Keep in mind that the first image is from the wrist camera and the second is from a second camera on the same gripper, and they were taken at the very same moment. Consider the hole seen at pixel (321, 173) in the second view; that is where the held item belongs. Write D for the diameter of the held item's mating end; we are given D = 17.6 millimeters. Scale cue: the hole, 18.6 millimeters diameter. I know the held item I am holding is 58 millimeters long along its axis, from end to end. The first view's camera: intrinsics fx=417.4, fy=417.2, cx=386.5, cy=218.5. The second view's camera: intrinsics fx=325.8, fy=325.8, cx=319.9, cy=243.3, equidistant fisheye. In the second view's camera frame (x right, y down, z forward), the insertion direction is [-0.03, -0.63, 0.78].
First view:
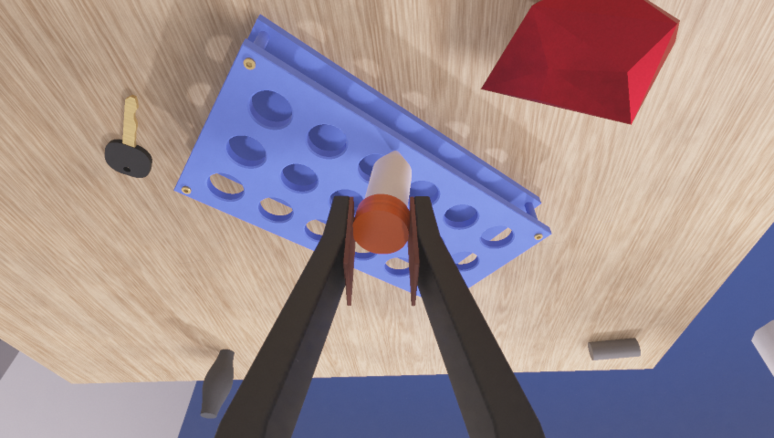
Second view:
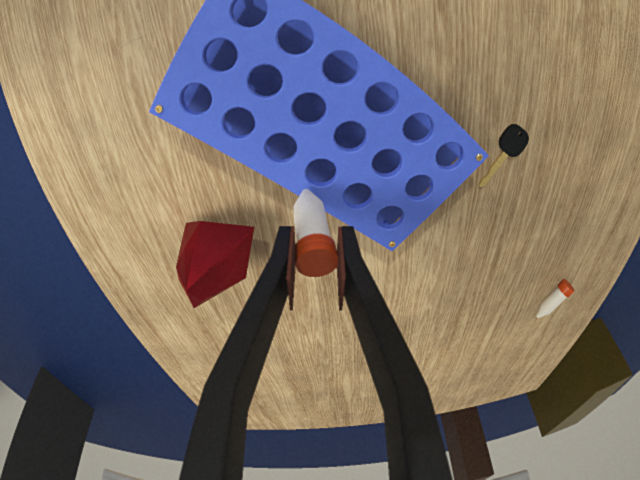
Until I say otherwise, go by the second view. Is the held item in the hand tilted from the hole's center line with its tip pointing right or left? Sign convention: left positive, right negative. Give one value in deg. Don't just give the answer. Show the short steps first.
Tip at (306, 191)
50 mm back along its center line: (315, 252)
If it were straight, that would be at (305, 242)
The difference has a component of 10.0 px right
At about 2.03 px/mm, that's 10.0 / 2.03 = 4.9 mm
Its rear end leans asin(4.9 / 50) = 6° that way, so its tip points left
Final answer: 6
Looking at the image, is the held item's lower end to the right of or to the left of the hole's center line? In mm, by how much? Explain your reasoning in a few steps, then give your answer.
Tip at (306, 191), hole at (321, 173)
Gap along the axis ≈ 2.1 mm
Pushed straight in, it lands at (306, 189)
Its miss has a component of 15.6 px left
Scale that way ≈ 1.65 px/mm
Offset = 15.6 / 1.65 = 9.5 mm
Final answer: left, 9.5 mm
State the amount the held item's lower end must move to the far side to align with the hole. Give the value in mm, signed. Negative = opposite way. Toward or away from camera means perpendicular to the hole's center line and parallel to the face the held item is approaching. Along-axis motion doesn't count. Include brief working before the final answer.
The second view: tip at (306, 191), hole at (321, 173)
The first view: tip at (395, 154), hole at (376, 170)
Let g be the gap along the axis, d the offset away from the second view's camera, and s the offset to the right in the second view
s ≈ -9.5 mm
In the second view it looks 10.5 mm out along the axis: 0.45 g + 0.89 d + 0.05 s = 10.5
In the first view it looks -7.7 mm out along the axis: 0.64 g - 0.77 d + 0.05 s = -7.7
Solving: g = 2.2 mm, d = 11.2 mm
Final answer: -11.2
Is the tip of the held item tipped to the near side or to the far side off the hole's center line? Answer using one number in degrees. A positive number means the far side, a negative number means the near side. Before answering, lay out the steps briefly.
Tip at (306, 191)
50 mm back along its center line: (315, 252)
If it were straight, that would be at (305, 242)
The difference has a component of 10.4 px to the far side
At about 1.57 px/mm, that's 10.4 / 1.57 = 6.6 mm
Its rear end leans asin(6.6 / 50) = 8° that way, so its tip points to the near side
Final answer: -8
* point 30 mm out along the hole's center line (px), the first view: (374, 213)
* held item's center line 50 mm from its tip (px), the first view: (382, 220)
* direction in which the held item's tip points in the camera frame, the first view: [0.12, -0.62, 0.78]
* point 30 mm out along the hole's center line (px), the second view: (323, 199)
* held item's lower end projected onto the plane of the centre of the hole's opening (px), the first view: (395, 151)
